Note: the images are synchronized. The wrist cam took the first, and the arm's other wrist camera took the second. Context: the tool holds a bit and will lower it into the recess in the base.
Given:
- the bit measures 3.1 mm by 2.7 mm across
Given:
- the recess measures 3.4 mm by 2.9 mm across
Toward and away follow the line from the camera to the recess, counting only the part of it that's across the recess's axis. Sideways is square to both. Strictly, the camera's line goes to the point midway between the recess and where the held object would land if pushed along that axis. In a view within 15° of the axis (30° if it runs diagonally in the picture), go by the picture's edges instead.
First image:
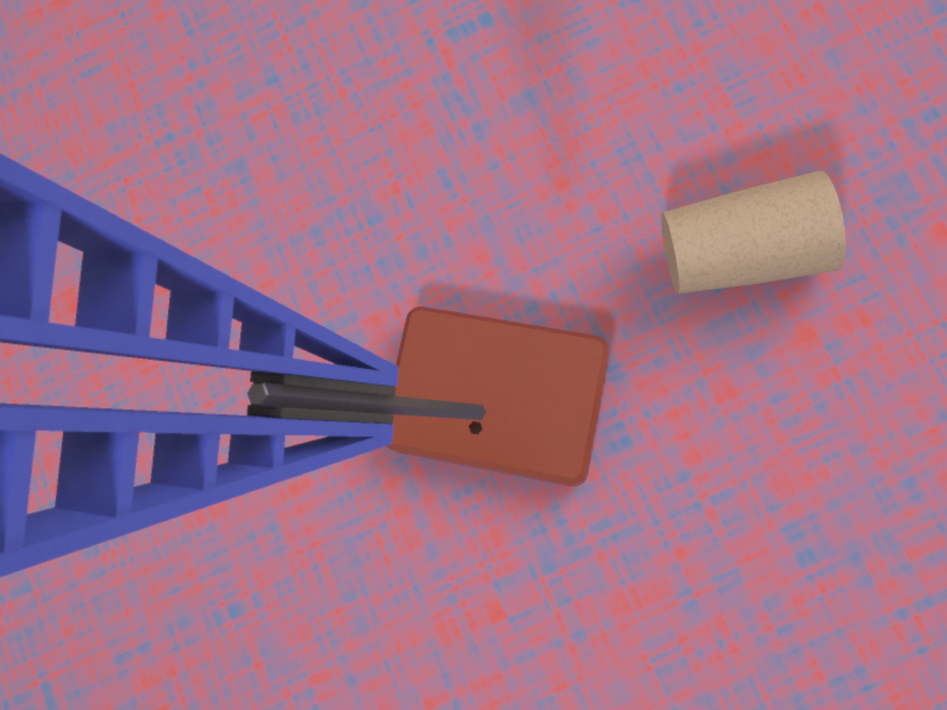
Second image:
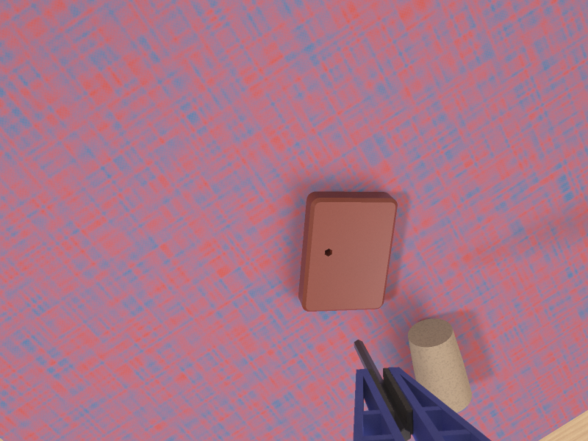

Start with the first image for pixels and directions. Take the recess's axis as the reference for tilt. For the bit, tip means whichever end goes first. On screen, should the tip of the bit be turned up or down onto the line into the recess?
down
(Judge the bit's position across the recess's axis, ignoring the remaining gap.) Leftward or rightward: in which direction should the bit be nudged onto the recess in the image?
Leftward
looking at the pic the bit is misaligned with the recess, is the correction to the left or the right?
to the left
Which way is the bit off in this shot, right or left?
It's off to the right.
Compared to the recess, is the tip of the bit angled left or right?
Right.
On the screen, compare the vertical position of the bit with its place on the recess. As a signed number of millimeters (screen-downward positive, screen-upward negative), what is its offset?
+4.1 mm
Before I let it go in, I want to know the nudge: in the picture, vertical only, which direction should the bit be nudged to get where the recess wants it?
Up
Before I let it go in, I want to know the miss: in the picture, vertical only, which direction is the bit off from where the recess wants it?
Down
